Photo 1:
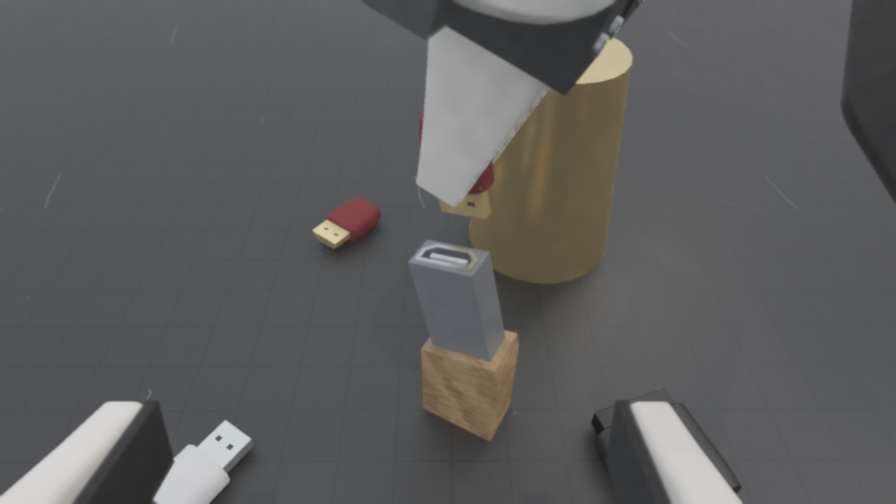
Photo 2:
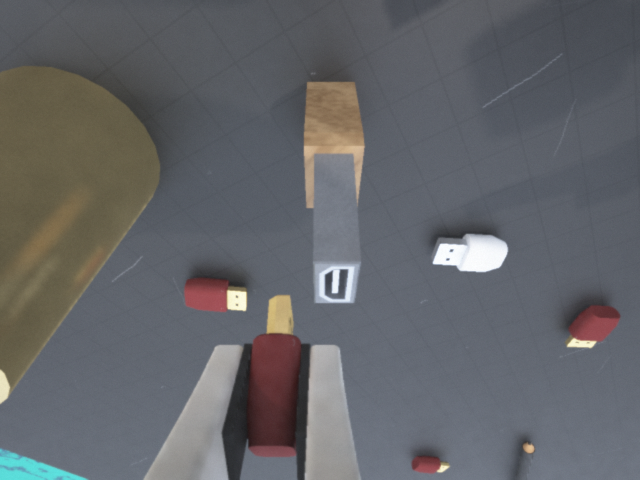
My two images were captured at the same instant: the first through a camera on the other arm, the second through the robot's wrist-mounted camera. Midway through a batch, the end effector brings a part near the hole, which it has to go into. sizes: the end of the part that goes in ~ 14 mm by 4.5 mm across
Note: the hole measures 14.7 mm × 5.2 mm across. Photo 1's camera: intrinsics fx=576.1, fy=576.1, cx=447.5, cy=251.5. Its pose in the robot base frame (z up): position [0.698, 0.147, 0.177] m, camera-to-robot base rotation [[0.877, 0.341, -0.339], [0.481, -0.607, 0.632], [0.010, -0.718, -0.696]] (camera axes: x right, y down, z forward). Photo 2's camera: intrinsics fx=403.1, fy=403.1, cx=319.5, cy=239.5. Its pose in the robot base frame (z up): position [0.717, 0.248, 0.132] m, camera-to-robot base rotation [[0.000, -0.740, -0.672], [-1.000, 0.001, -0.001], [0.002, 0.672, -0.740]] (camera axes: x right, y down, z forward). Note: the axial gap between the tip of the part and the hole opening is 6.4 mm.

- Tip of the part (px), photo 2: (281, 308)
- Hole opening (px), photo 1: (448, 256)
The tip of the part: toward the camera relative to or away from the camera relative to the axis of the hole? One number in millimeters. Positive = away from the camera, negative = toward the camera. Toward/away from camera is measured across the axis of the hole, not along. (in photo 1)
+9.5
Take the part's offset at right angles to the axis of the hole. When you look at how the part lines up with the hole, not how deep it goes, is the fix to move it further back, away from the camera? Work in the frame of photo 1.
No
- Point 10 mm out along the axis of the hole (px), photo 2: (336, 325)
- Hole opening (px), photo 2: (335, 285)
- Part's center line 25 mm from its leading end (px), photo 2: (274, 431)
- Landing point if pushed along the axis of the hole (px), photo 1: (471, 229)
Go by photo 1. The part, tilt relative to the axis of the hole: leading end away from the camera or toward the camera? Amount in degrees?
0 degrees
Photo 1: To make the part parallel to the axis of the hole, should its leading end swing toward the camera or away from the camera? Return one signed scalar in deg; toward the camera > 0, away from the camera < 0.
0
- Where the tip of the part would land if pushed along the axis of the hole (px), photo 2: (283, 283)
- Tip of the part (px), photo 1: (467, 211)
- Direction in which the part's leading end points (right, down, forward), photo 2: [0.00, -0.82, 0.57]
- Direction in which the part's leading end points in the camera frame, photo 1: [0.19, 0.78, 0.60]
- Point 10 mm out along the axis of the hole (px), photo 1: (440, 225)
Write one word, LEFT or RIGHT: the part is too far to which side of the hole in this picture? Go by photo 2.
LEFT
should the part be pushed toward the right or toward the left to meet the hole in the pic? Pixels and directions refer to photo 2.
toward the right
